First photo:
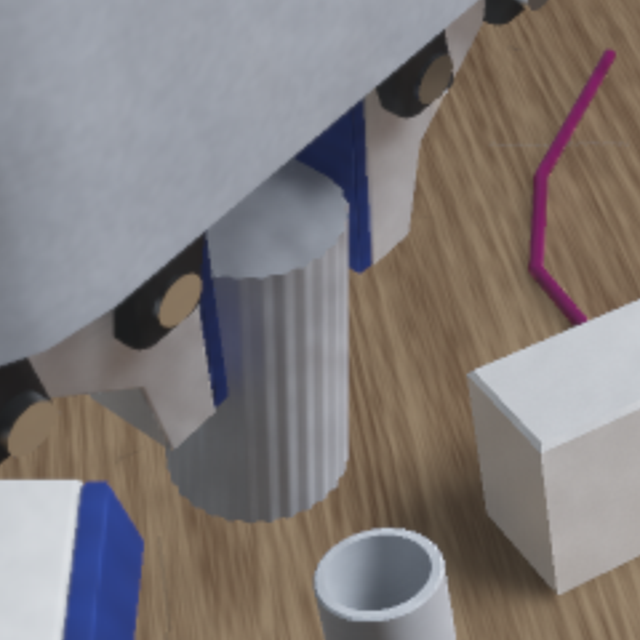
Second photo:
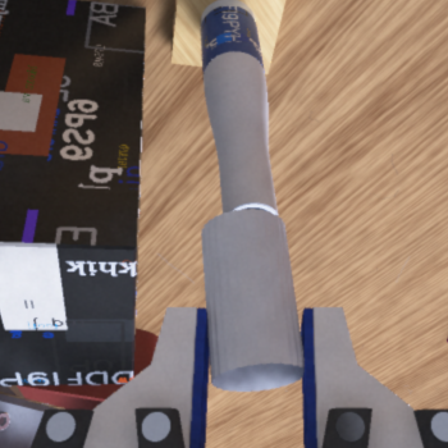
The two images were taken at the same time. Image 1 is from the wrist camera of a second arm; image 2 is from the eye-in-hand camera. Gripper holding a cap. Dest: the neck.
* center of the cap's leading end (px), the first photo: (257, 455)
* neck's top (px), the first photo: (378, 572)
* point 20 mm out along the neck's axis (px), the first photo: (347, 410)
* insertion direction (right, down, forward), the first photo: [0.08, 0.81, 0.58]
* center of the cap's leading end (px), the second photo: (243, 231)
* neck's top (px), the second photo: (251, 222)
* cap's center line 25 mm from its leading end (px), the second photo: (256, 351)
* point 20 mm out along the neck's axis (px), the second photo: (259, 295)
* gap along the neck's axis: 12 mm
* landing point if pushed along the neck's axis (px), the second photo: (239, 189)
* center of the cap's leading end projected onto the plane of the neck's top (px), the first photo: (278, 545)

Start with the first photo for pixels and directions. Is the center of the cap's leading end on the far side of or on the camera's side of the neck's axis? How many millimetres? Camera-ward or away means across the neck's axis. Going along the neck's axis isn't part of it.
far side, 7 mm

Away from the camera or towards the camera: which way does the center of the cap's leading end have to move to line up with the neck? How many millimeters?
towards, 7 mm

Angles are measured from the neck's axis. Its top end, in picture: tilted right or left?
right

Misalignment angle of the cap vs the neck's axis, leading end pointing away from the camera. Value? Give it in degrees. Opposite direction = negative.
8

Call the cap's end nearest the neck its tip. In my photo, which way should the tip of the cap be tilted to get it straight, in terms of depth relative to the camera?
Toward the camera

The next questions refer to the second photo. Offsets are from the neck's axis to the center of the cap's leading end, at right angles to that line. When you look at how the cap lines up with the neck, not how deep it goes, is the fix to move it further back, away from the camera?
Yes

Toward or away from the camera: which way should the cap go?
Away from the camera
